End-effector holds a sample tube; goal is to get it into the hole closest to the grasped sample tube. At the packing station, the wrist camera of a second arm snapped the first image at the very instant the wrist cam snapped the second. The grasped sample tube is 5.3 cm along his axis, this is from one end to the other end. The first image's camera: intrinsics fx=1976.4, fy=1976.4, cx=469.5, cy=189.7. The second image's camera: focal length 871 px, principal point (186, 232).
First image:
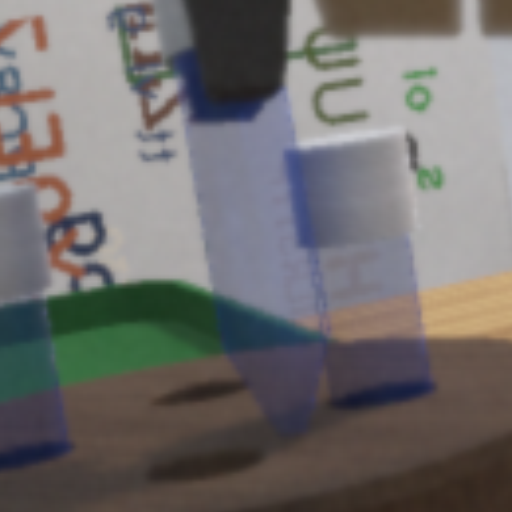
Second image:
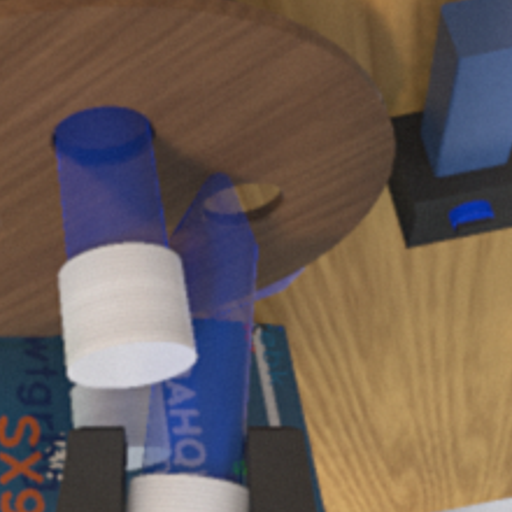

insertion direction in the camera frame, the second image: [-0.15, -0.88, 0.46]
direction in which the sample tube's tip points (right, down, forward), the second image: [0.10, -0.88, 0.47]
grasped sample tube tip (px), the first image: (293, 434)
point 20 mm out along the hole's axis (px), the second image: (269, 332)
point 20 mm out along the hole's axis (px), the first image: (174, 273)
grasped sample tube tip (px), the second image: (219, 178)
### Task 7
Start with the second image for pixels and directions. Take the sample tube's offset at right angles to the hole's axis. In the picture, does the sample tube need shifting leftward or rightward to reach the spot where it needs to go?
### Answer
It needs shifting rightward.
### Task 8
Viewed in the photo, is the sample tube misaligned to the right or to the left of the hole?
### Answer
Left
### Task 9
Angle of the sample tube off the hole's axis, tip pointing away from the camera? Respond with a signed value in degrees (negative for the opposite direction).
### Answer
2.4
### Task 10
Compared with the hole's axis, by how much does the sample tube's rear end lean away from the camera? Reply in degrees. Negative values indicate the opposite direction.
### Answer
-2.4
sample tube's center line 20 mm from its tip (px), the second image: (206, 313)
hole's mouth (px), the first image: (205, 465)
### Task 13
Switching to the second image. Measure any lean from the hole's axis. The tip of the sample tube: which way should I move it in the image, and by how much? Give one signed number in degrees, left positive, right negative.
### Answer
14.0°
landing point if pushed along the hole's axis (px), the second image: (218, 175)
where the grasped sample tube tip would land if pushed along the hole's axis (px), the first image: (294, 439)
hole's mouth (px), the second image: (243, 206)
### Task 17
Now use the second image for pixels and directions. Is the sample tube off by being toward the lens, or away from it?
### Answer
Toward the lens, 10 mm.
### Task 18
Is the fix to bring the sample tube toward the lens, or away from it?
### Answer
Away from the lens, 10 mm.
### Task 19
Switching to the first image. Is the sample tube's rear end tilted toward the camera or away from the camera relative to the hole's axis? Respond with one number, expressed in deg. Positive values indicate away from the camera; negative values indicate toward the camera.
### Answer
14.1
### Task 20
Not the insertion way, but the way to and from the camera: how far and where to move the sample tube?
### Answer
5 mm closer to the camera
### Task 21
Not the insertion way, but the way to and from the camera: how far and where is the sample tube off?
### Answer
5 mm too far from the camera
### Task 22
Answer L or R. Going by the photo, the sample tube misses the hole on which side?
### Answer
R
